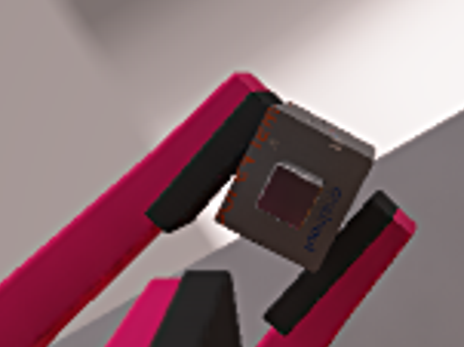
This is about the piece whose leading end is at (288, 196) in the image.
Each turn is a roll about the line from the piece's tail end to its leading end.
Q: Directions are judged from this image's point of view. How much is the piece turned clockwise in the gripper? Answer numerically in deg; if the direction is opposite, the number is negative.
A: -14
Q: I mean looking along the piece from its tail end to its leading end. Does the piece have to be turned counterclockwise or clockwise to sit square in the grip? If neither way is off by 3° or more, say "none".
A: counterclockwise
